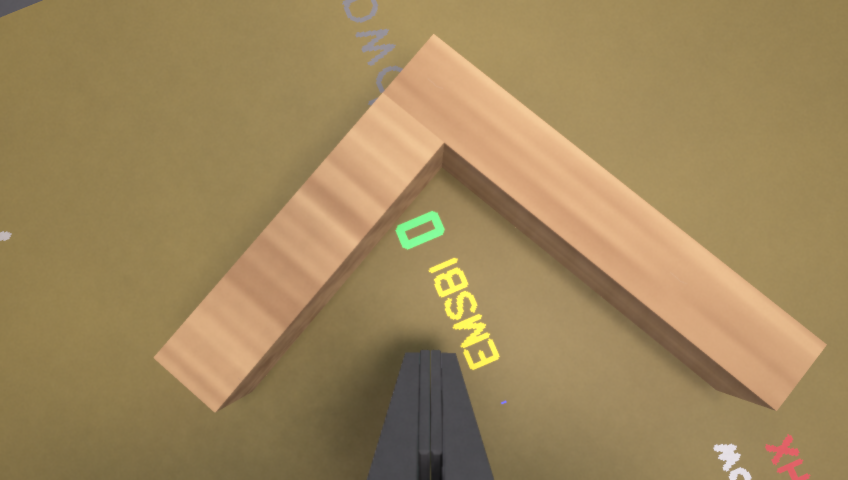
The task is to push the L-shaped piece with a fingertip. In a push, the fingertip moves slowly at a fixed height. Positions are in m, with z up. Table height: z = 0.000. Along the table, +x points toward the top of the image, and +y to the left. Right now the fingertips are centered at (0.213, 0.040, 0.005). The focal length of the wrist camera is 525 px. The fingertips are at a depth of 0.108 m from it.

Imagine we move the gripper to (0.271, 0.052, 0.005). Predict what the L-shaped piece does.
It slides, and turns clockwise by about 25° (seen from above).

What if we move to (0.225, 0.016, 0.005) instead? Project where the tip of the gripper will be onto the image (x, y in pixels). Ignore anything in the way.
(547, 319)
